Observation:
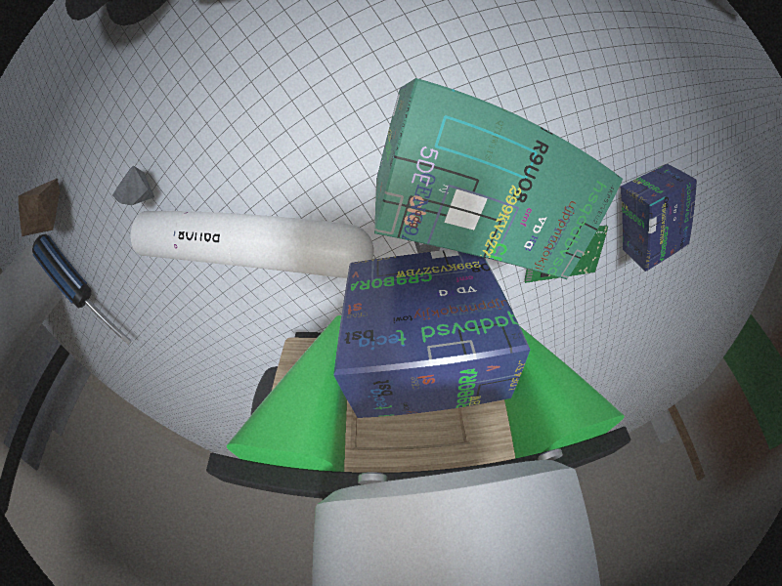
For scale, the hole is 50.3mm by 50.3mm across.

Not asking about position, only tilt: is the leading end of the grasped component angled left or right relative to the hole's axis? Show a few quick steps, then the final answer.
Leading end at (427, 352)
20 mm back along its center line: (424, 312)
If it were straight, that would be at (434, 312)
The difference has a component of 10.4 px left
At about 3.21 px/mm, that's 10.4 / 3.21 = 3.2 mm
Its tail end leans asin(3.2 / 20) = 9° that way, so its leading end points right
Answer: right
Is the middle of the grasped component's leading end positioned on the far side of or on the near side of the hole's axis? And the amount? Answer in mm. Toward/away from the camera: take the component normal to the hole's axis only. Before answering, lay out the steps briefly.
Leading end at (427, 352), hole at (408, 396)
Gap along the axis ≈ 40.9 mm
Pushed straight in, it lands at (416, 404)
Its miss has a component of 6.2 px to the near side
Scale that way ≈ 1.79 px/mm
Offset = 6.2 / 1.79 = 3.5 mm
Answer: near side, 3.5 mm
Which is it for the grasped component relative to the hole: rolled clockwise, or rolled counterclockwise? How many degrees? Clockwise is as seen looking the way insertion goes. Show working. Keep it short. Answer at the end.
Across its leading end, its midline runs from (363, 359) to (489, 343)
Matched to the hole, that would run from (363, 359) to (489, 342)
So it's rolled about 0°
Answer: 0 degrees
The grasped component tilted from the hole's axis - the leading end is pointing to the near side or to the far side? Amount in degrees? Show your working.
Leading end at (427, 352)
20 mm back along its center line: (424, 312)
If it were straight, that would be at (434, 312)
The difference has a component of 1.6 px to the near side
At about 2.19 px/mm, that's 1.6 / 2.19 = 0.7 mm
Its tail end leans asin(0.7 / 20) = 2° that way, so its leading end points to the far side
Answer: far side, 2 degrees
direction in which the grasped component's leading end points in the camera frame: [0.14, 0.76, 0.63]
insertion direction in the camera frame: [-0.03, 0.77, 0.64]
